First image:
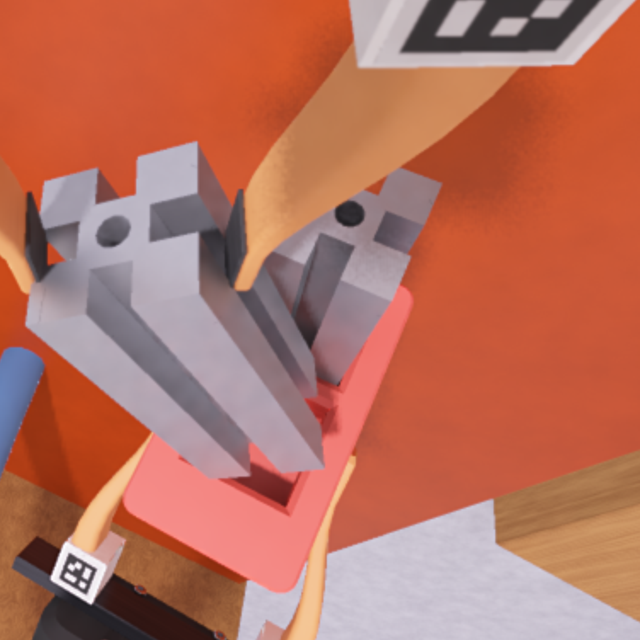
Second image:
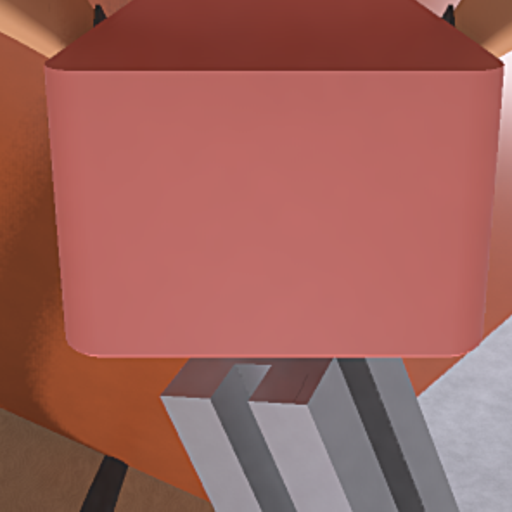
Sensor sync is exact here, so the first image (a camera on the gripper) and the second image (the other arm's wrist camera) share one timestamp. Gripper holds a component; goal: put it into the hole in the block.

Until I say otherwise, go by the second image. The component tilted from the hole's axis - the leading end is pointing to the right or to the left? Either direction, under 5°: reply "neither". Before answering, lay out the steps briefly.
Leading end at (270, 339)
30 mm back along its center line: (326, 470)
If it were straight, that would be at (270, 479)
The difference has a component of 56.0 px to the right
At about 5.32 px/mm, that's 56.0 / 5.32 = 10.5 mm
Its rear end leans asin(10.5 / 30) = 20° that way, so its leading end points to the left
Answer: Left

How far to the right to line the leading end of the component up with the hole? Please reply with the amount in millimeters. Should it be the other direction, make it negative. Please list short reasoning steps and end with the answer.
Leading end at (270, 339), hole at (269, 230)
Gap along the axis ≈ 21.1 mm
Pushed straight in, it lands at (270, 230)
Its miss has a component of 0.4 px to the right
Scale that way ≈ 5.85 px/mm
Offset = 0.4 / 5.85 = 0.1 mm
Answer: -0.1

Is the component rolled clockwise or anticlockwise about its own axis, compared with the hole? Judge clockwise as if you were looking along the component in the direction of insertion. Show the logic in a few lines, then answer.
Across its leading end, its midline runs from (205, 338) to (343, 339)
Matched to the hole, that would run from (192, 364) to (349, 312)
So it's rolled about 29° anticlockwise
Answer: Anticlockwise

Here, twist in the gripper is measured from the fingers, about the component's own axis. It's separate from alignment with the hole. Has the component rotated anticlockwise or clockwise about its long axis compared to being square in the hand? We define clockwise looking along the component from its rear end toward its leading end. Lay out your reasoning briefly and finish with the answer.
Across its leading end, its midline runs from (205, 338) to (343, 339)
Square in the fingers, that would run from (207, 335) to (342, 342)
So it's rolled about 3° clockwise
Answer: Clockwise

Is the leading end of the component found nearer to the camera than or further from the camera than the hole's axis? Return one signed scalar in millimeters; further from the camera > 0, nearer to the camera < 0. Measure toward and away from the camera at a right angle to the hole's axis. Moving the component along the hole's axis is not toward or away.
0.0

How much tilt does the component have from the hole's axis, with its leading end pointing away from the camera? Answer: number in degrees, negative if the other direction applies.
0
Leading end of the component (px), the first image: (262, 417)
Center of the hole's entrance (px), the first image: (258, 431)
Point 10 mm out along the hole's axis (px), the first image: (260, 425)
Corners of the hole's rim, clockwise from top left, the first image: (232, 361), (330, 407), (286, 507), (186, 455)
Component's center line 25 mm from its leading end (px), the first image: (233, 382)
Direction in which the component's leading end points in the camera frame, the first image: [0.40, 0.50, 0.77]
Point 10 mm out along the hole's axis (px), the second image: (269, 282)
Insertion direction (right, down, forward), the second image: [0.00, -0.97, -0.25]
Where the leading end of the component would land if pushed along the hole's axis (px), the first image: (258, 431)
